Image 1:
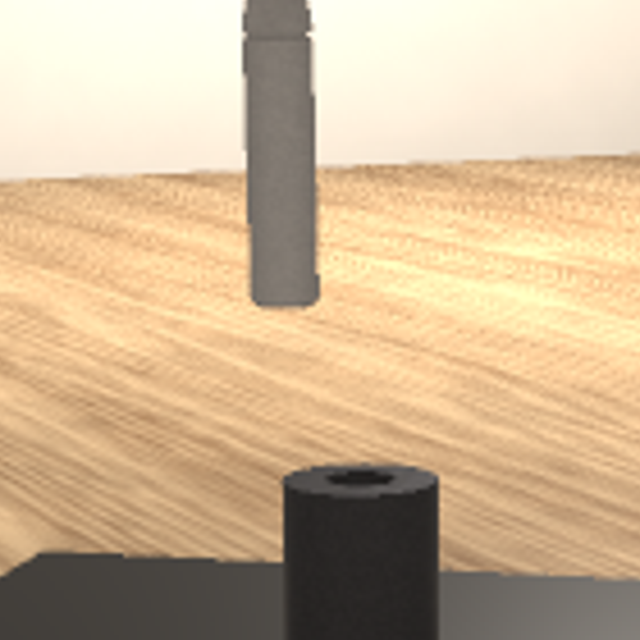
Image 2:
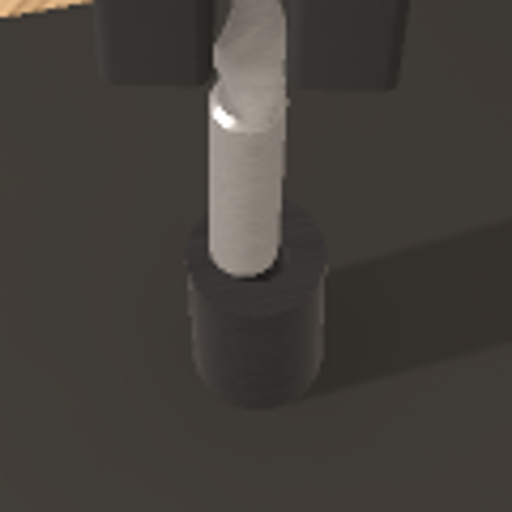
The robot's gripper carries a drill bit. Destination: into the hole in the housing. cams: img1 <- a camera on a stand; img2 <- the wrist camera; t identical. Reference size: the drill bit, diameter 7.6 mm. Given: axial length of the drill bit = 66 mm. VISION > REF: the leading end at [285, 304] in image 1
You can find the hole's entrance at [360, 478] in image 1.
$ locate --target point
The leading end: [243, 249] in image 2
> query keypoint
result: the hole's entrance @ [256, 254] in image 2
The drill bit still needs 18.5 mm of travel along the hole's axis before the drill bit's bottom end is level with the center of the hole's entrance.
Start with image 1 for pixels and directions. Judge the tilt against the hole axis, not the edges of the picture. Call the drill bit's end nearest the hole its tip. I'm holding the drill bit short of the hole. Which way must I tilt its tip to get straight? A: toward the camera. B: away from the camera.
A
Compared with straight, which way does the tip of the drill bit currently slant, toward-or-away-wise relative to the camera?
Away from the camera
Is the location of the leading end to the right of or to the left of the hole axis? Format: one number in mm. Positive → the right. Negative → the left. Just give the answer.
-8
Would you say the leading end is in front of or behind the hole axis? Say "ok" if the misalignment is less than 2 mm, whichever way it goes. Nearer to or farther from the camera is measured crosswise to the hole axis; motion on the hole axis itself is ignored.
behind
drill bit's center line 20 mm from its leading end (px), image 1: [280, 123]
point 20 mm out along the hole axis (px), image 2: [254, 166]
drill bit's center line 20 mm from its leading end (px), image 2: [246, 151]
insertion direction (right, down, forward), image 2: [0.02, 0.58, 0.82]
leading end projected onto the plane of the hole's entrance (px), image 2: [246, 326]
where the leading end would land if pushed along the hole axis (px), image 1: [287, 469]
